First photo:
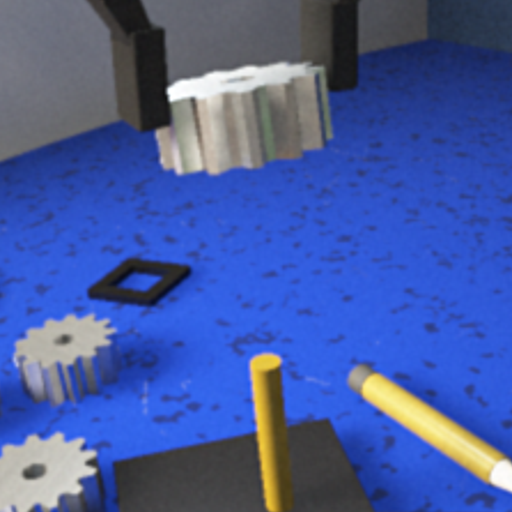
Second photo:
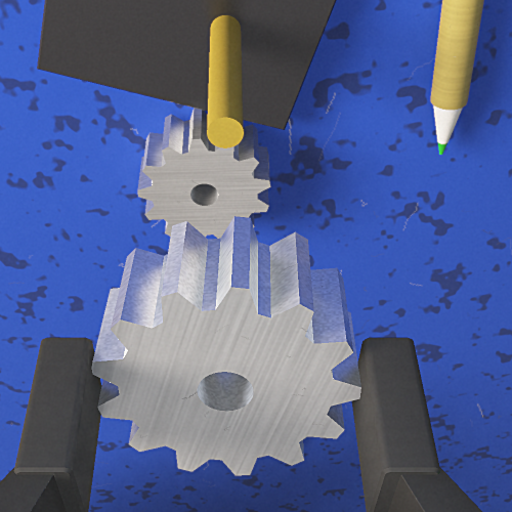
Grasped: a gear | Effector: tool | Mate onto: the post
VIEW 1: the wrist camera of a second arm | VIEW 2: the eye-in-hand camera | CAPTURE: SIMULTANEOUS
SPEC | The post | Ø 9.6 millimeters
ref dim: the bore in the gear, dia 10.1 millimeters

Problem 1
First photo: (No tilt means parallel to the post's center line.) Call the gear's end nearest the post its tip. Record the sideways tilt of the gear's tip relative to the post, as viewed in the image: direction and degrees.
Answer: Right, 5°

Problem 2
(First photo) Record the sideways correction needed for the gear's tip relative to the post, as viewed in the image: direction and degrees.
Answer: Left, 5°

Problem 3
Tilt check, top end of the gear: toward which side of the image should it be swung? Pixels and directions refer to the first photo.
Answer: Right

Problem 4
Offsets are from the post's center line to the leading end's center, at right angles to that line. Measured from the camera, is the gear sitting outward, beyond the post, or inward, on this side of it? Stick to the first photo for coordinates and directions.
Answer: Outward

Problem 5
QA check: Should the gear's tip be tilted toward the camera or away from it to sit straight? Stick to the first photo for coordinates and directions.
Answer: The tip should be tilted 5° away from the camera.

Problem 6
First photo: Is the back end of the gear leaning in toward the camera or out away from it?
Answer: away

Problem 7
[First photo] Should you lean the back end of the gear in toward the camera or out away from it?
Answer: toward
